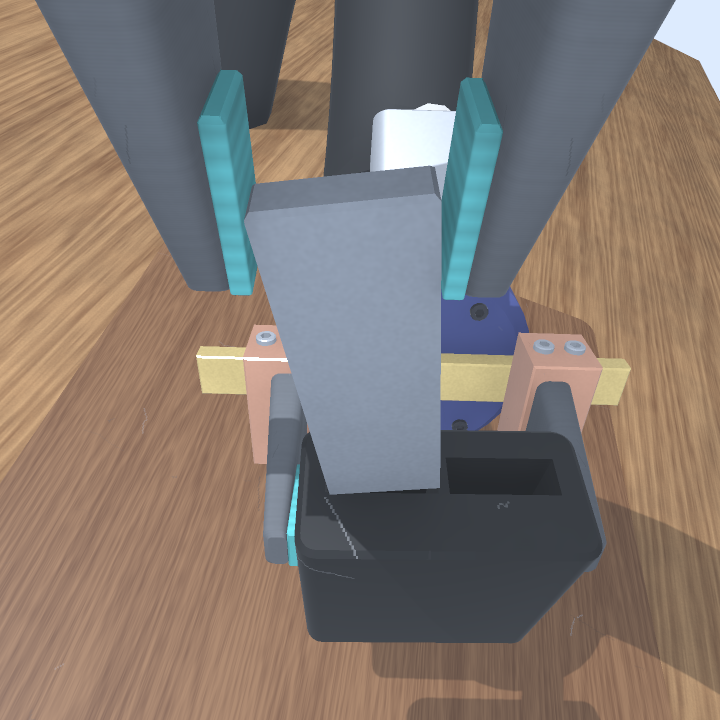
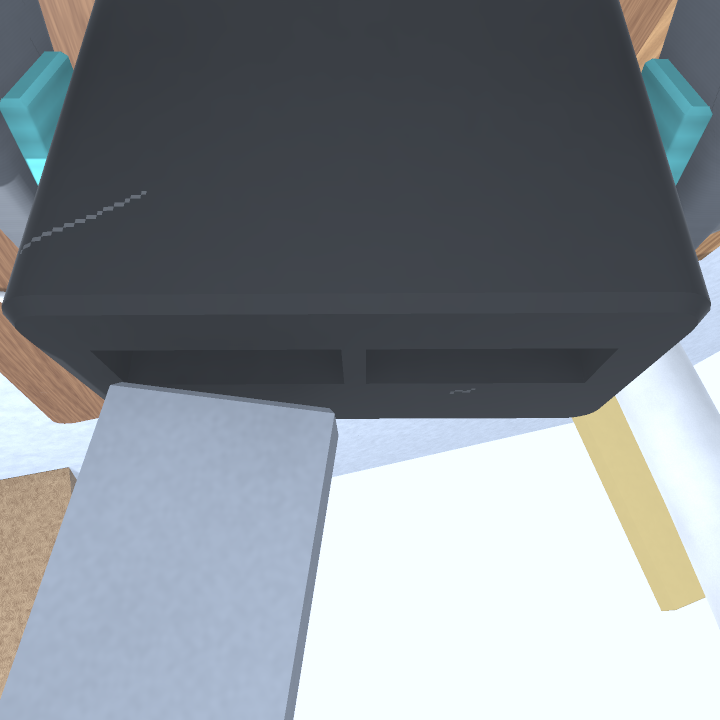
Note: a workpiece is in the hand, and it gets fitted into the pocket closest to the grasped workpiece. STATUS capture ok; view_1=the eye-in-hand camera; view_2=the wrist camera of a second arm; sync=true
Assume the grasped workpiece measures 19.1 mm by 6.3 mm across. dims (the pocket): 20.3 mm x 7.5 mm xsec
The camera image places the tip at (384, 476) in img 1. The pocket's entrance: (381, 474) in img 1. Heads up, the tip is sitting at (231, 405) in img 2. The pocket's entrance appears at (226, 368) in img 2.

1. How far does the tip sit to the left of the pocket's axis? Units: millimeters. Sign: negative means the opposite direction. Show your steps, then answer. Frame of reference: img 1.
Tip at (384, 476), pocket at (381, 474)
Gap along the axis ≈ 2.7 mm
Pushed straight in, it lands at (383, 484)
Its miss has a component of 2.8 px to the right
Scale that way ≈ 5.52 px/mm
Offset = 2.8 / 5.52 = 0.5 mm
Answer: -0.5
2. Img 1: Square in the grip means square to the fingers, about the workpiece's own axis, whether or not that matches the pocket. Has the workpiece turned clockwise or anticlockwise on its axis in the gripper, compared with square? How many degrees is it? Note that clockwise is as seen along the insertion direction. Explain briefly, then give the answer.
Across its tip, its midline runs from (333, 479) to (434, 473)
Square in the fingers, that would run from (333, 479) to (434, 474)
So it's rolled about 0°
Answer: 0°
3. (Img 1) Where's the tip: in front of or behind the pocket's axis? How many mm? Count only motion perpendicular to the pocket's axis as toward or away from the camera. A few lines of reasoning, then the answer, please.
Img 1: tip at (384, 476), pocket at (381, 474)
Img 2: tip at (231, 405), pocket at (226, 368)
Let g be the gap along the axis, d the offset away from img 1's camera, and s the offset to the right in img 1
s ≈ 0.5 mm
In img 1 it looks -0.4 mm out along the axis: 0.49 g + 0.87 d = -0.4
In img 2 it looks 3.2 mm out along the axis: 0.92 g - 0.38 d - 0.05 s = 3.2
Solving: g = 2.7 mm, d = -2.0 mm
Answer: in front, 2.0 mm
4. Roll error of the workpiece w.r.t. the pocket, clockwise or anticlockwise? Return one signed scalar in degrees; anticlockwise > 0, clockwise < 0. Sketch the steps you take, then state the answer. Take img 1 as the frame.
Across its tip, its midline runs from (333, 479) to (434, 473)
Matched to the pocket, that would run from (333, 479) to (434, 474)
So it's rolled about 0°
Answer: 0
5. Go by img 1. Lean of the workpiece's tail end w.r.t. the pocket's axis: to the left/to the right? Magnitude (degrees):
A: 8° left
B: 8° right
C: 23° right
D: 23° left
A
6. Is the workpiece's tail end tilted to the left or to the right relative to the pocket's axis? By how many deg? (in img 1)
left, 8°
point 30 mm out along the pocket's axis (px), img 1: (394, 368)
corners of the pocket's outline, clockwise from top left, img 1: (326, 455), (434, 457), (438, 493), (325, 492)
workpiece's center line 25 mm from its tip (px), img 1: (371, 389)
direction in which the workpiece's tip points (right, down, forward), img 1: [0.11, 0.66, 0.75]
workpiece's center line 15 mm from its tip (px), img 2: (185, 587)
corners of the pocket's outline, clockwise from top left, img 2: (89, 350), (341, 349), (344, 383), (126, 384)
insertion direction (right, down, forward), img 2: [0.00, -0.91, 0.41]
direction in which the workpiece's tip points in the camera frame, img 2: [0.14, -0.90, 0.41]
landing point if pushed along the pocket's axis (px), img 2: (233, 377)
